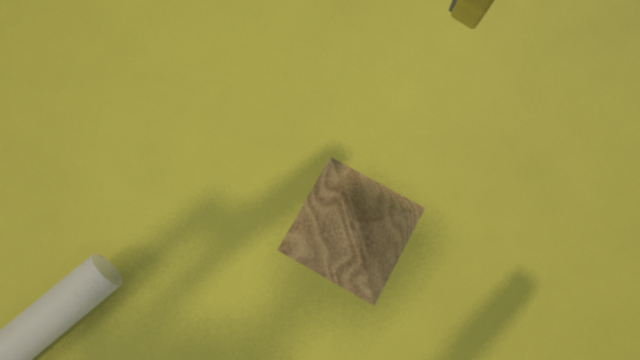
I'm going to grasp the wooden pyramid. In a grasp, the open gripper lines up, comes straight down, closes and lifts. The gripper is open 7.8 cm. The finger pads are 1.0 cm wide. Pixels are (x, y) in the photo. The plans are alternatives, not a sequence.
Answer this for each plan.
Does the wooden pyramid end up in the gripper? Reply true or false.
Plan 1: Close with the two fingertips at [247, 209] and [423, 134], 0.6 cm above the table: false
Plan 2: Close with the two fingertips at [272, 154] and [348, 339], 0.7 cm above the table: false
